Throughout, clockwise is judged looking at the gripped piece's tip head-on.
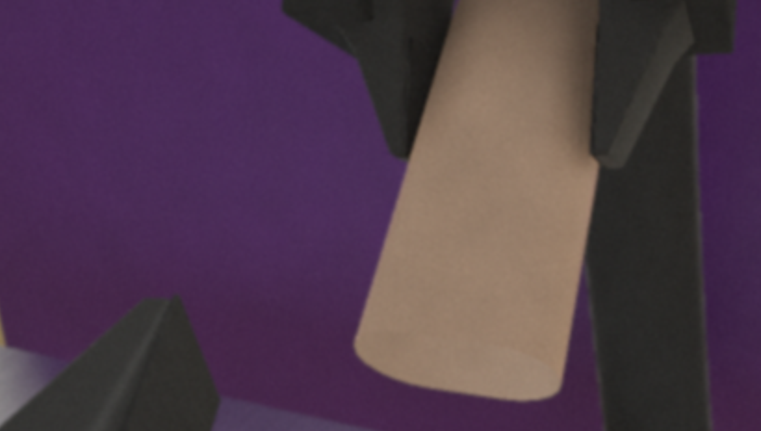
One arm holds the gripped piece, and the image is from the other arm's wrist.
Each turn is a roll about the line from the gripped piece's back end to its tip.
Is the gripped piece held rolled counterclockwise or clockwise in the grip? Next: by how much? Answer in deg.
clockwise, 7.0°
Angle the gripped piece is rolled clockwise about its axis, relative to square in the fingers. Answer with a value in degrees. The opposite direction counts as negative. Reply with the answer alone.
7.0
